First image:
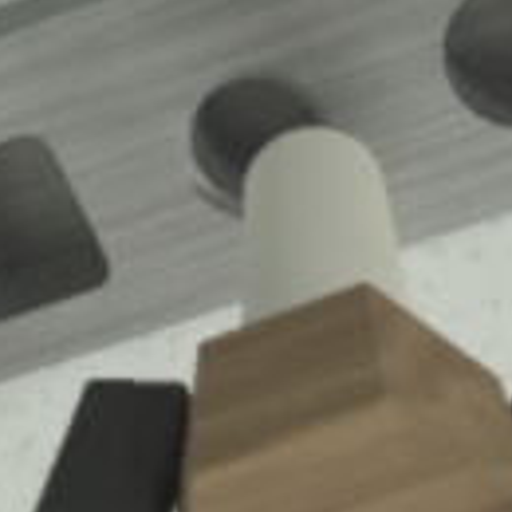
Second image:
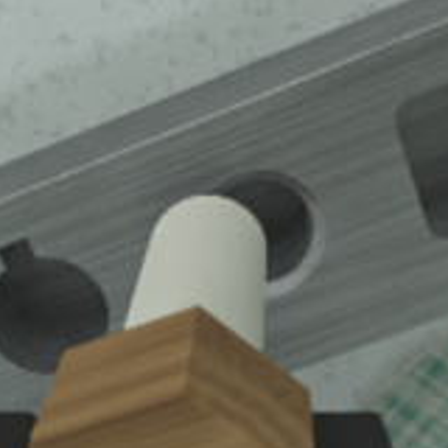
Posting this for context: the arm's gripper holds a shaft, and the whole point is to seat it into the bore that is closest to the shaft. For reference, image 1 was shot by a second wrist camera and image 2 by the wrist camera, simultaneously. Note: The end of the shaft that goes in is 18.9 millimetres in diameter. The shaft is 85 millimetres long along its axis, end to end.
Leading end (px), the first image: [314, 194]
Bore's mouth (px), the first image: [254, 145]
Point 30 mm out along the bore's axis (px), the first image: [233, 227]
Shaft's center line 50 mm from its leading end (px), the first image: [331, 369]
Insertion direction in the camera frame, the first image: [0.00, -0.46, 0.89]
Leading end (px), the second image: [208, 252]
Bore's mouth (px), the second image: [259, 235]
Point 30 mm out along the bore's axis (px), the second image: [272, 298]
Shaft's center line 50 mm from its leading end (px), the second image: [185, 384]
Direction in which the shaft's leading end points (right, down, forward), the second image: [0.09, -0.45, 0.89]
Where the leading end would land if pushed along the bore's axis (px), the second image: [205, 226]
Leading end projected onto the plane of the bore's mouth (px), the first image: [319, 159]
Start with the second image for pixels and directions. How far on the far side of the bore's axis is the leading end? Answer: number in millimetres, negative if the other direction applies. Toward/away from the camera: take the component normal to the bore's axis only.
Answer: -3.3
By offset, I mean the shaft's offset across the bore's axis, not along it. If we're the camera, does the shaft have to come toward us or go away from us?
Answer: away from us
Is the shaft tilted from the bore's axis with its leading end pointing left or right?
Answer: Right
